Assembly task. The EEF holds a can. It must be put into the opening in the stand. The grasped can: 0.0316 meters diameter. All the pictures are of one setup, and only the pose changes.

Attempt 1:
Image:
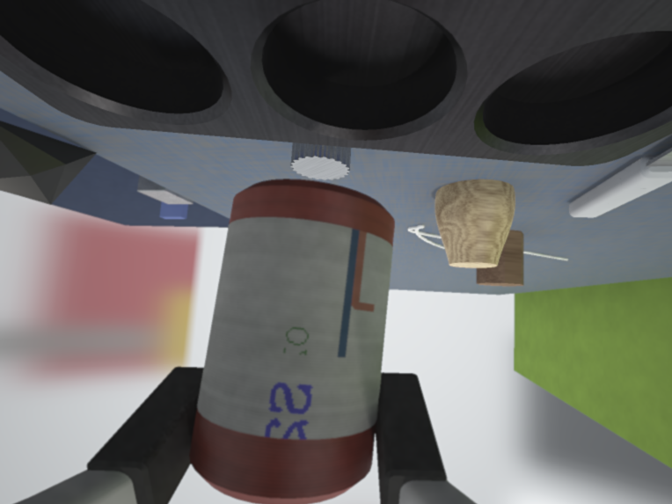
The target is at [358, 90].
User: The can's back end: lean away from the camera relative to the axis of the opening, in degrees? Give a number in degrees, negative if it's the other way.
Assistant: -2

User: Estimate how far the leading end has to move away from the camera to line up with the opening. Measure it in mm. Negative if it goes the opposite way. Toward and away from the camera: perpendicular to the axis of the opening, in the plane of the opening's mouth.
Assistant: 1

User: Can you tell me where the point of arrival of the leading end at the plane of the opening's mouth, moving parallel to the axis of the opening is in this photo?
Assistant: [325, 84]

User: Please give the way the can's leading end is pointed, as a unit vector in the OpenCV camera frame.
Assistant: [0.11, -0.98, 0.15]

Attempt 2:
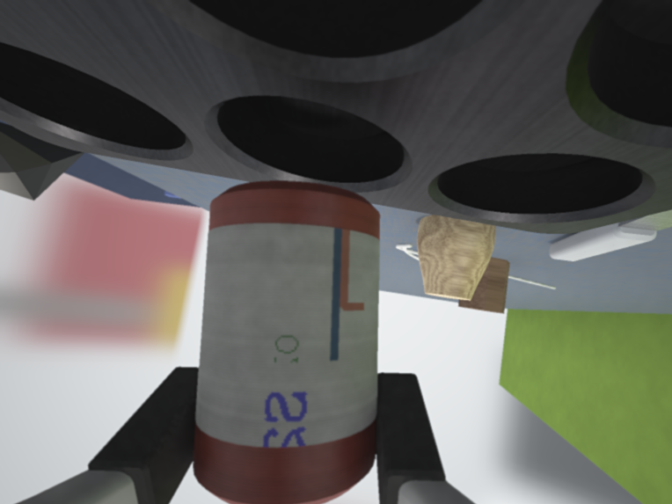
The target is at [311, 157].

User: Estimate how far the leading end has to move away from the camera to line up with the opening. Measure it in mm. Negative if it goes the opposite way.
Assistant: 8

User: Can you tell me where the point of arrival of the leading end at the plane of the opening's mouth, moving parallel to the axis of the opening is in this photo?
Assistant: [310, 142]

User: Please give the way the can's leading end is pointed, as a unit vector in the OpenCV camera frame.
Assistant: [0.03, -1.00, 0.09]

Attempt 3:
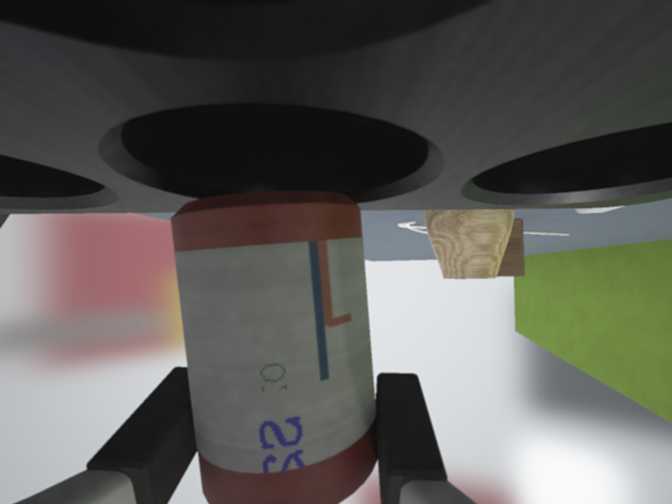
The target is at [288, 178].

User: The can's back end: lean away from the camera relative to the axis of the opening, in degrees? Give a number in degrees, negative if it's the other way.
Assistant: 4

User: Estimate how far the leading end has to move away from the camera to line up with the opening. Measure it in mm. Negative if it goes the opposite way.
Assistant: -11

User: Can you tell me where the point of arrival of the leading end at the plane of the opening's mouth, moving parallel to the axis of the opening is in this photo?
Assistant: [270, 194]

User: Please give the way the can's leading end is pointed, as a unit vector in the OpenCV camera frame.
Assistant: [-0.08, -0.99, -0.07]

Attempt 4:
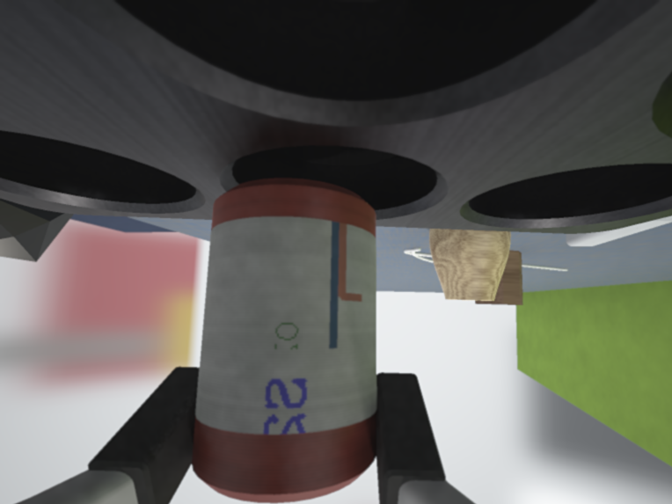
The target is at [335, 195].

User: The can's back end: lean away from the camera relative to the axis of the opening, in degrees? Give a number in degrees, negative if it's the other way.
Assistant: -4

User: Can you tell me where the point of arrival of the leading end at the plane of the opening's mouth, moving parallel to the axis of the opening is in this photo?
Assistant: [298, 194]

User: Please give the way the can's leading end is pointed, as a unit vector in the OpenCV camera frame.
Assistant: [0.01, -0.99, 0.17]

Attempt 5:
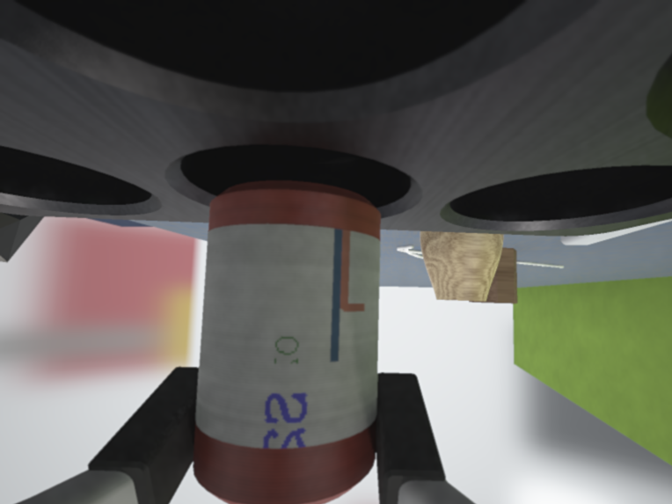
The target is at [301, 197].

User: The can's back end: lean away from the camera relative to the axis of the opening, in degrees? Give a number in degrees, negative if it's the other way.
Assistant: 0

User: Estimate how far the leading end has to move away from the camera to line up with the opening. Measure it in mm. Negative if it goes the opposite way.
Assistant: -3

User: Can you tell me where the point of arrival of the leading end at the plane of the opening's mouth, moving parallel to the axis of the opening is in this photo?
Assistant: [299, 201]

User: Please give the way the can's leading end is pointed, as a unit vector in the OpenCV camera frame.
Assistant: [0.03, -1.00, 0.08]

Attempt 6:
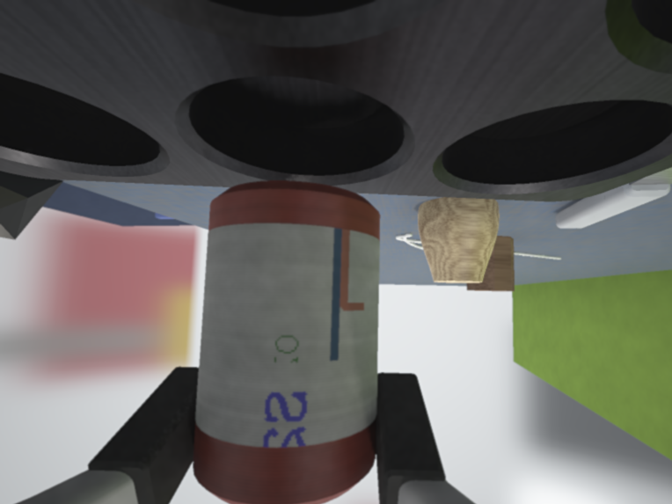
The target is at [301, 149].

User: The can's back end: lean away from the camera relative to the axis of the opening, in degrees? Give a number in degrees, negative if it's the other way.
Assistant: 0

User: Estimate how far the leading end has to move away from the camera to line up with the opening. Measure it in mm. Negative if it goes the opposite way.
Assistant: 0

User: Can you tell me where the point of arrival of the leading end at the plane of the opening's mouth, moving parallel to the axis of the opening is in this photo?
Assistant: [301, 149]

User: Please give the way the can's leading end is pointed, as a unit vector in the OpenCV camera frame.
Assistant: [0.03, -1.00, 0.09]

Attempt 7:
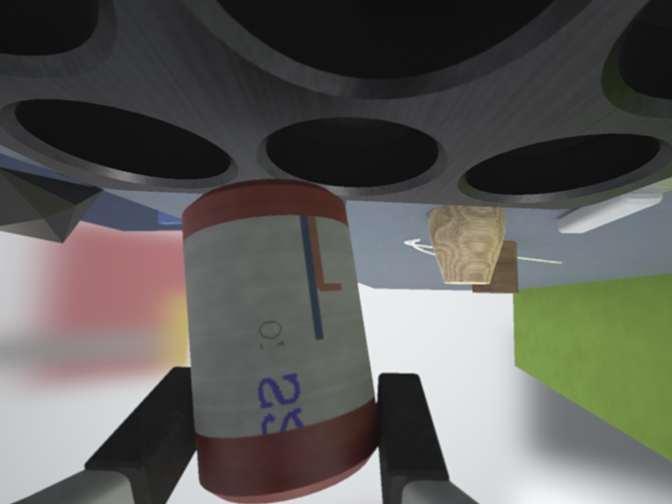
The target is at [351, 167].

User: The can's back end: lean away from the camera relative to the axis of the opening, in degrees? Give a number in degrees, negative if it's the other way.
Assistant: -5

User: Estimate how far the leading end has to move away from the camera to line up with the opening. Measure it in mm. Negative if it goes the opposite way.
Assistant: 8

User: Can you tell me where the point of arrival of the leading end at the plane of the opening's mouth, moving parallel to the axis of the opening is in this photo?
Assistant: [271, 145]

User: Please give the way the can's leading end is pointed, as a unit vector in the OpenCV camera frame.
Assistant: [-0.15, -0.97, 0.17]

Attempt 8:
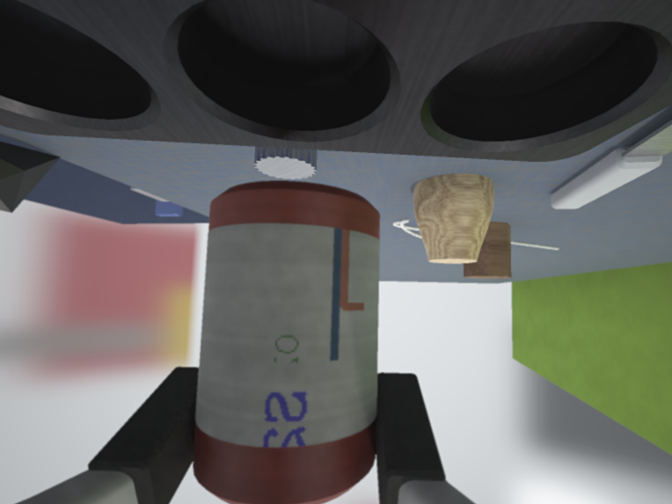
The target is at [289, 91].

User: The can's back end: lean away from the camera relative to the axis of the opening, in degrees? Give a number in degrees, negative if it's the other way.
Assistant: 0

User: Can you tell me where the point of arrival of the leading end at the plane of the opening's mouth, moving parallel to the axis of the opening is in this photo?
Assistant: [303, 92]

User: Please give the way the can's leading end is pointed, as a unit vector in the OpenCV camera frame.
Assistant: [0.03, -1.00, 0.09]
